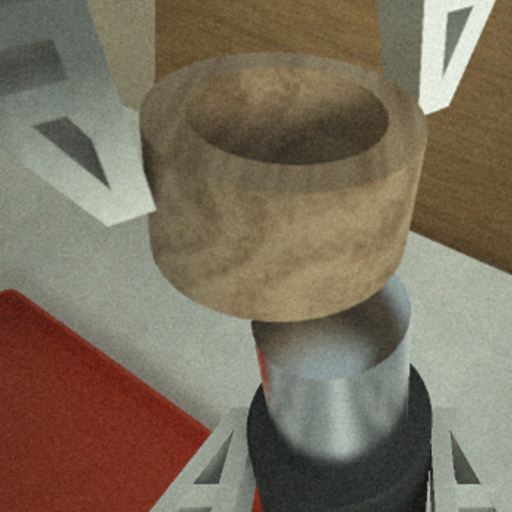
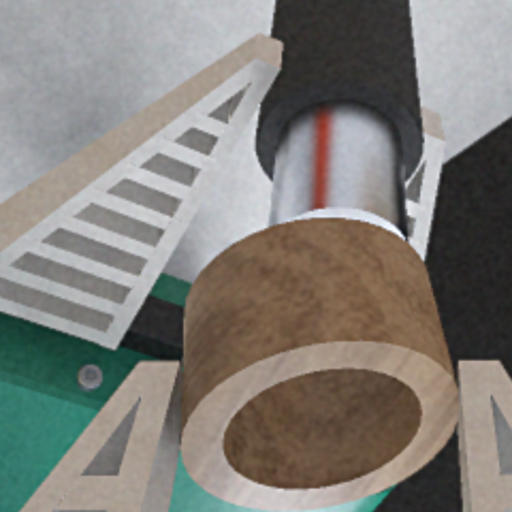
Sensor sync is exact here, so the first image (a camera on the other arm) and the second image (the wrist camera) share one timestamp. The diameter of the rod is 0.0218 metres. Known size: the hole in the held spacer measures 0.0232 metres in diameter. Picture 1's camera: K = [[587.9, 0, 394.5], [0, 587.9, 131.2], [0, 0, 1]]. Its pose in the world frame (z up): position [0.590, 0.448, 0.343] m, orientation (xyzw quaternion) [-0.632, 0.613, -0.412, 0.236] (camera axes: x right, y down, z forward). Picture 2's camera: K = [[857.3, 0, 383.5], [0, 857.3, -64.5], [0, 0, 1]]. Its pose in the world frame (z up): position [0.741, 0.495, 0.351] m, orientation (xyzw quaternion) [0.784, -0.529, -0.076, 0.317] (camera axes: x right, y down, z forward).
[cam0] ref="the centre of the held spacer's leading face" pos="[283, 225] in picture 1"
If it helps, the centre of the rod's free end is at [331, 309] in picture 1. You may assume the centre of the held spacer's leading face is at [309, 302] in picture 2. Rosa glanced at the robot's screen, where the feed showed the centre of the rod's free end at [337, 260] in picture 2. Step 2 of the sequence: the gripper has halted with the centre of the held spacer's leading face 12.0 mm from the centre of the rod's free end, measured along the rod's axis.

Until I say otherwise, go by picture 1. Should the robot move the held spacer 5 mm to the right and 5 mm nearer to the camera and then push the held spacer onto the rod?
Not yet. Swing the held spacer's rear end 8° to the left, pivoting on its leading end. Then make that move, and guide it straight on.
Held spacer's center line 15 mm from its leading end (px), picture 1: [289, 127]
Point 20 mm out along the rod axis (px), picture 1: [322, 196]
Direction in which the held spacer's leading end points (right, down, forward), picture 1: [-0.14, 0.86, 0.50]
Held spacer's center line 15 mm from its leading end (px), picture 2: [321, 411]
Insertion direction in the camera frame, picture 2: [-0.03, -0.48, 0.88]
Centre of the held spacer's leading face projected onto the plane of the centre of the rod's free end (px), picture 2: [312, 232]
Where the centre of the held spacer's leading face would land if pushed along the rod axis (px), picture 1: [291, 289]
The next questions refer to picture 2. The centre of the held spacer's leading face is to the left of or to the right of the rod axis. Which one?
Left
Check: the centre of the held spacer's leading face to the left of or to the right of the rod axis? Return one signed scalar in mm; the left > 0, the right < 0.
4
